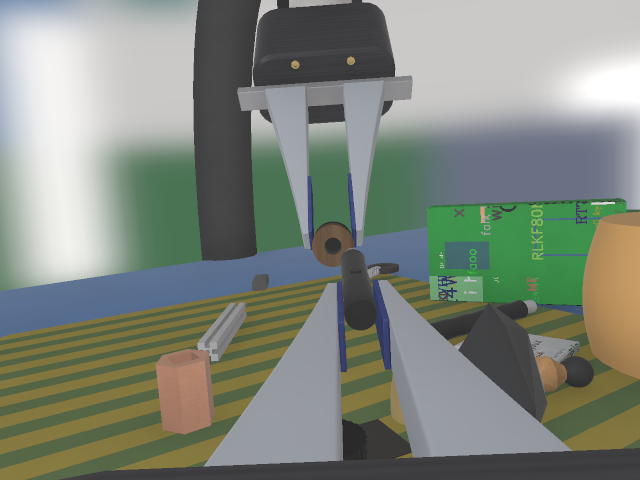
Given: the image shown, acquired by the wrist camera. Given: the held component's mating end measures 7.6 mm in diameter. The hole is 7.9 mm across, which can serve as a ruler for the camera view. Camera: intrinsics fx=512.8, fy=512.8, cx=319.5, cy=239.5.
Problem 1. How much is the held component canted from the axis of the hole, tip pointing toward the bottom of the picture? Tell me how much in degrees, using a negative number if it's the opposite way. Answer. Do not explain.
-6

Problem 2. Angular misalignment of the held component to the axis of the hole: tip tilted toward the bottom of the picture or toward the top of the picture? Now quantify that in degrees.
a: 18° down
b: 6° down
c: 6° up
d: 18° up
c

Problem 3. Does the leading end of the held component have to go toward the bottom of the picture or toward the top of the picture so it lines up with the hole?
up

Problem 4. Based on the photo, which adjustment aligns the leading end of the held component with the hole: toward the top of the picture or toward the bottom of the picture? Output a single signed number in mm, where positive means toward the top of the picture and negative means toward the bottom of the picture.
4.4

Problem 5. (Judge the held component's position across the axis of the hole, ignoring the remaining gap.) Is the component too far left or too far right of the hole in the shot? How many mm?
Right, 8.7 mm

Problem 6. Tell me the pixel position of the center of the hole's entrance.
(333, 246)

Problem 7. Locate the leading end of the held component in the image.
(351, 255)

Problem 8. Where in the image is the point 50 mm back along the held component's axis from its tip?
(356, 288)

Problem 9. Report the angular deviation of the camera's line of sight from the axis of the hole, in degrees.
7°

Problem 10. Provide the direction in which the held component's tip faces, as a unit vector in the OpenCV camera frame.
[0.03, -0.21, 0.98]

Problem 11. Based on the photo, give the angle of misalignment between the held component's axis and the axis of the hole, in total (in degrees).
6°

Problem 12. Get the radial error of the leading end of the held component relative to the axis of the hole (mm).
9.7 mm
